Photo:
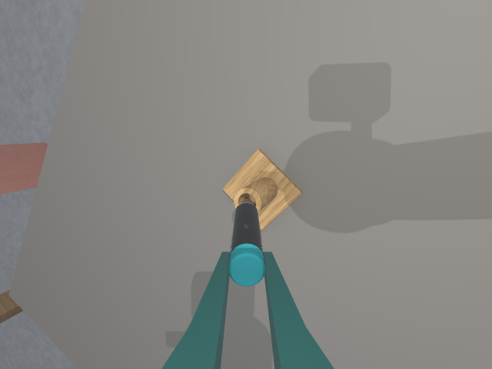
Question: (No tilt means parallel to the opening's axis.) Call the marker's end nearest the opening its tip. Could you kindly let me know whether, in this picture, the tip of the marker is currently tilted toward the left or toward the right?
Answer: The tip is tilted toward the left.
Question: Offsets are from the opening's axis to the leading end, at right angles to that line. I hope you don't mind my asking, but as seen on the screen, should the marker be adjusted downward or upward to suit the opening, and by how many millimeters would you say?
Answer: Downward, 4 mm
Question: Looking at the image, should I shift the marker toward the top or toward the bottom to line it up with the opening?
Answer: Shift it toward the bottom of the image.
